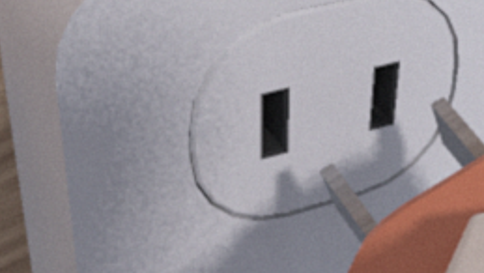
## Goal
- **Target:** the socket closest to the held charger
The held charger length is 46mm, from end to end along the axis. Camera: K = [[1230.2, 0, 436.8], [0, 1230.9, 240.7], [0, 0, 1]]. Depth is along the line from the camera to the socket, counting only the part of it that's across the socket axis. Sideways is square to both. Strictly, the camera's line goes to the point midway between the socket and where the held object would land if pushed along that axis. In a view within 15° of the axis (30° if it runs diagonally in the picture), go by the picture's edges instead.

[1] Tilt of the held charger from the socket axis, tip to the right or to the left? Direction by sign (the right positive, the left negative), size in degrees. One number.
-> 4
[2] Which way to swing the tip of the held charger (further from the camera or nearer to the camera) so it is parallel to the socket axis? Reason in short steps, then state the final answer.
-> If it were straight, the held charger would be seen about 47° from end-on
It's seen about 52° from end-on
Its tail end leans 52 - 47 = 5° further from the camera, so its tip points nearer to the camera
So: further
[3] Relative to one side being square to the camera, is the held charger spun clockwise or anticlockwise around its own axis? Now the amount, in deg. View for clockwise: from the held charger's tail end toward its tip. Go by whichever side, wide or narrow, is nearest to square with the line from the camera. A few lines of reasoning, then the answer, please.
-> Across its tip, its midline runs from [325, 187] to [447, 114]
Square to the camera, that would run from [330, 194] to [443, 106]
So it's rolled about 12° clockwise
So: 12° clockwise
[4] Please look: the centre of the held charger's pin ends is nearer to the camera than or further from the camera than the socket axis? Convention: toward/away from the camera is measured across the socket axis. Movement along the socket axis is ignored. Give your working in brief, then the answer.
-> Tip at [387, 150], socket at [330, 109]
Gap along the axis ≈ 8.6 mm
Pushed straight in, it lands at [345, 106]
Its miss has a component of 7.1 px further from the camera
Scale that way ≈ 7.07 px/mm
Offset = 7.1 / 7.07 = 1.0 mm
So: further
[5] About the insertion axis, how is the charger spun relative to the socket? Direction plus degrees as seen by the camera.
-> CCW 23°
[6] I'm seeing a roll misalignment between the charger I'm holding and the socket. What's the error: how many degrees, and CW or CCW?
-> 23° CCW
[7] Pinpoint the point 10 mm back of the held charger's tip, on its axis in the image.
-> [438, 216]
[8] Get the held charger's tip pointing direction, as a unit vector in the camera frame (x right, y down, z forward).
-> [-0.51, -0.66, 0.55]
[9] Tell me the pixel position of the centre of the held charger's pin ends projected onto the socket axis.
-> [372, 154]
